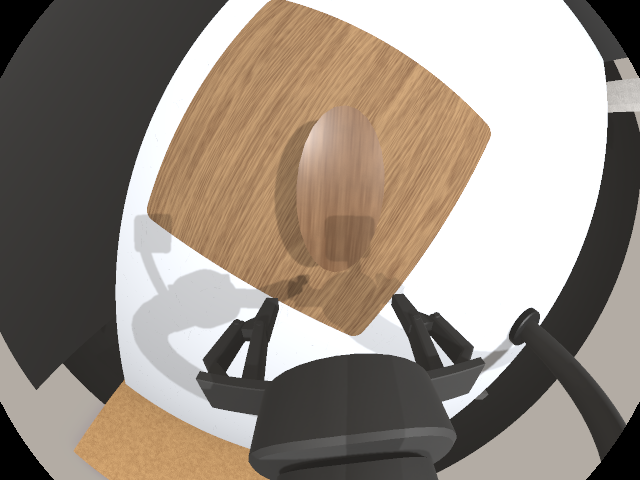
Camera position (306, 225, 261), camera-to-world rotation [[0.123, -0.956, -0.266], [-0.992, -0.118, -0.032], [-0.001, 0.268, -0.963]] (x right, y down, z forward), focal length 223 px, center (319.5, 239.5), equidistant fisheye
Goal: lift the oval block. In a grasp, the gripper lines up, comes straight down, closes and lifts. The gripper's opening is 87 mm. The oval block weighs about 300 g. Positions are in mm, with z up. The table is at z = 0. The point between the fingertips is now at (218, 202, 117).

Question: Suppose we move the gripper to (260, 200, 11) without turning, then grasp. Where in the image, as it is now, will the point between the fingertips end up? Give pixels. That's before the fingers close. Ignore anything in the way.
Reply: (336, 222)

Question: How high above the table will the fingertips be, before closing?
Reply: 11 mm

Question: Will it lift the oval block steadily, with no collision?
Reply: Yes.
